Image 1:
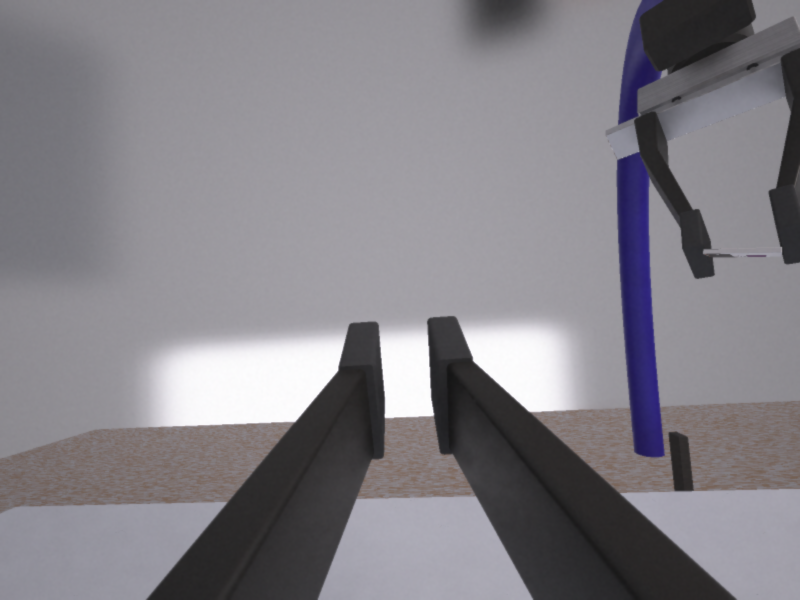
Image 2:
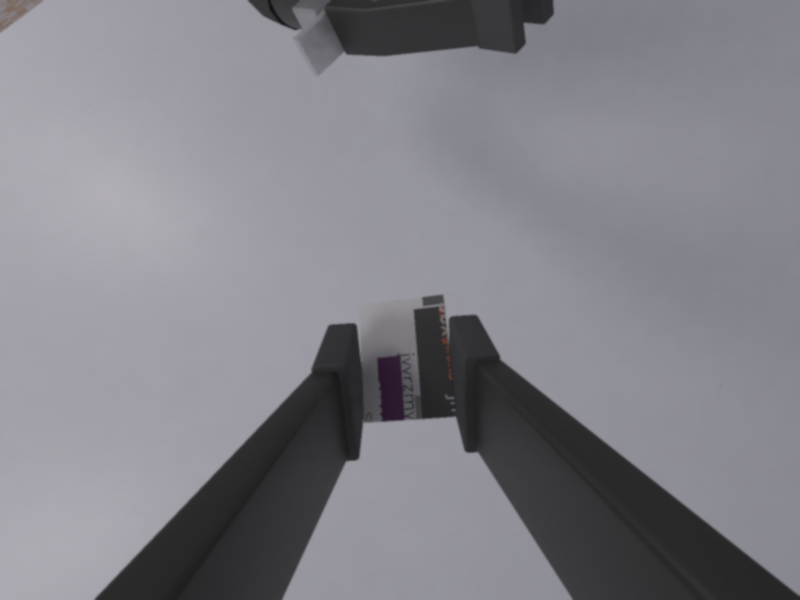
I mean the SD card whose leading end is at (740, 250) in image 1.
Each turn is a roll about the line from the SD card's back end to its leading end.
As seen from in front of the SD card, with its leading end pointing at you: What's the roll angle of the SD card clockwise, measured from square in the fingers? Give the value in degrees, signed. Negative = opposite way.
12
